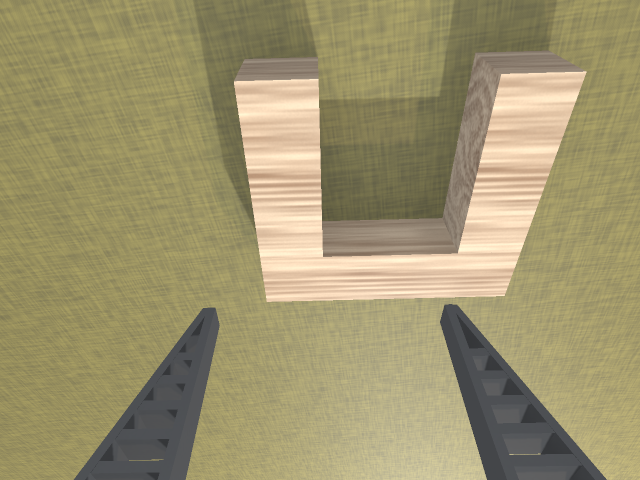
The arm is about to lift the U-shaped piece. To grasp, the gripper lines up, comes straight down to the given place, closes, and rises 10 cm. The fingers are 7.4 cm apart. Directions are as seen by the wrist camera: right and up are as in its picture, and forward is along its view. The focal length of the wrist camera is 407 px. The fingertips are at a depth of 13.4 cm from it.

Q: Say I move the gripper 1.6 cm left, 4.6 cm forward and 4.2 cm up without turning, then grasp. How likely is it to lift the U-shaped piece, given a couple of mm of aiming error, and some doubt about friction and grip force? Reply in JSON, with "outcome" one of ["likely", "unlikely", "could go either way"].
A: {"outcome": "likely"}

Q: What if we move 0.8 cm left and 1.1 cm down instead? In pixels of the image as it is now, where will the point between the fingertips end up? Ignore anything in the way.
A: [305, 346]

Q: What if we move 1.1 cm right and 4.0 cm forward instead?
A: [354, 297]

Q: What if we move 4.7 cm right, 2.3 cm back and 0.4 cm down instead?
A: [503, 343]

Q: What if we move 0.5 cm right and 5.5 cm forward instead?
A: [337, 293]
